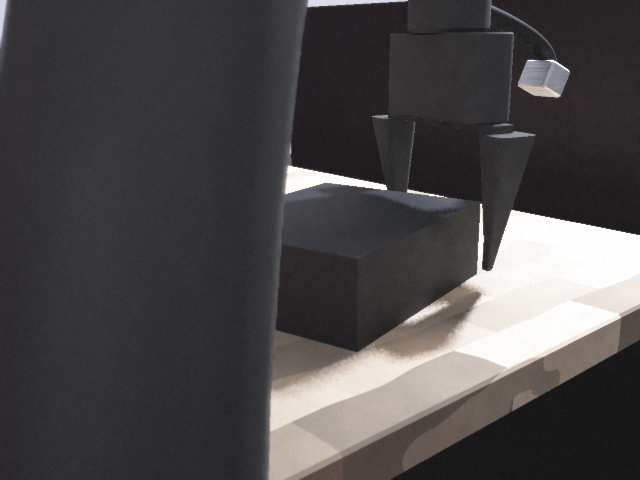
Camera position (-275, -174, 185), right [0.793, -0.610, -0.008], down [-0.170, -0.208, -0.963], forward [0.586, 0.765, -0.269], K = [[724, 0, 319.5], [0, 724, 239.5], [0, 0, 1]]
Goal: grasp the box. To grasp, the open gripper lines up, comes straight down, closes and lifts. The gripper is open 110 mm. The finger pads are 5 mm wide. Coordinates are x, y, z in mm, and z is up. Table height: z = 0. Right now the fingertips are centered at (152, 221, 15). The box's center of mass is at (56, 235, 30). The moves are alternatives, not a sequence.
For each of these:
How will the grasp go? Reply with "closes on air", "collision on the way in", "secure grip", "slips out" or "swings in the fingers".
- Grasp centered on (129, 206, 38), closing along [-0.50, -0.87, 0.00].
slips out
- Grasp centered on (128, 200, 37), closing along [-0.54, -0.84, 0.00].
slips out
